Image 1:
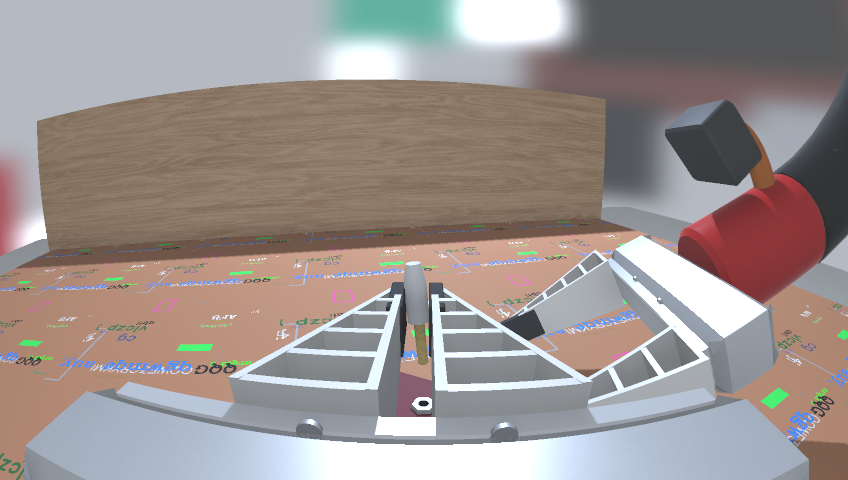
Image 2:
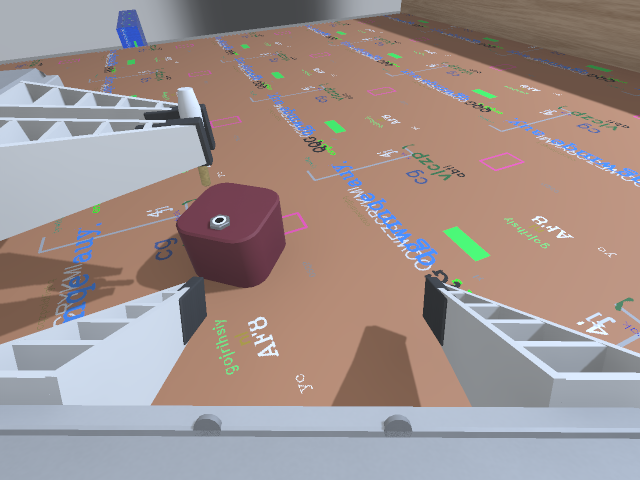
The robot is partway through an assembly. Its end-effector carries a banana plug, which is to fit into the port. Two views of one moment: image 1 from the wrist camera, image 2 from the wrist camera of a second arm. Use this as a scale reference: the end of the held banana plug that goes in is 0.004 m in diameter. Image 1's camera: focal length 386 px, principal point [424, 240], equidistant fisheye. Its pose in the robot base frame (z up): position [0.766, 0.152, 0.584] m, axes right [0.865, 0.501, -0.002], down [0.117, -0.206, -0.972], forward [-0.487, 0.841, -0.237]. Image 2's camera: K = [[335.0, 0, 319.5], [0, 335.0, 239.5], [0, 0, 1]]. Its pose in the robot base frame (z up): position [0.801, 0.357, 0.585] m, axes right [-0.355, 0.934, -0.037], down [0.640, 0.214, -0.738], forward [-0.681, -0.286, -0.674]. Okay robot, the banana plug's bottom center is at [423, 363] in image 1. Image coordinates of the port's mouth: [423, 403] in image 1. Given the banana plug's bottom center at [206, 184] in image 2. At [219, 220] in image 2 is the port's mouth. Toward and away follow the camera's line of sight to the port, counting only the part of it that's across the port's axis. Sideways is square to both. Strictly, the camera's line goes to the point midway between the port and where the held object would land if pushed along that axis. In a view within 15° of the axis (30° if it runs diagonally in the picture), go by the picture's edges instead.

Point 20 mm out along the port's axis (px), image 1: [423, 363]
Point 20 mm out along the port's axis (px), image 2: [208, 185]
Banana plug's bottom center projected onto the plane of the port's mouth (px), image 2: [217, 220]
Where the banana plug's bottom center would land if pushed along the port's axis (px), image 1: [423, 404]
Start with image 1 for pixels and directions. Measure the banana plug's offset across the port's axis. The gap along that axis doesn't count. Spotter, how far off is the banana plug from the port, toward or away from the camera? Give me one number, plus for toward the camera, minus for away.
+0.8 mm
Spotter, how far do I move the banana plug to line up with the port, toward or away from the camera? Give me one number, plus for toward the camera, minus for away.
-0.8 mm
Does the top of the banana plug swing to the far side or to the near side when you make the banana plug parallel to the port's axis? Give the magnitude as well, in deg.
3 degrees to the near side
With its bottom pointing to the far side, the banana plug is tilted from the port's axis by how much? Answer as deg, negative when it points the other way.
-3
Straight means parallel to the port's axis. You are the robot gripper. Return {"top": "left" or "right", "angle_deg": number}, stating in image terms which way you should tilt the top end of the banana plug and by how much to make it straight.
{"top": "right", "angle_deg": 5}
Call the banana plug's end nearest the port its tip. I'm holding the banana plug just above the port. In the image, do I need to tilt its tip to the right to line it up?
No
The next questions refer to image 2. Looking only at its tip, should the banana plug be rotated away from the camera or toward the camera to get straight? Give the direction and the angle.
Away from the camera, 4°
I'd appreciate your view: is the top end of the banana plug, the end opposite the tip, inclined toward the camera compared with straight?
No
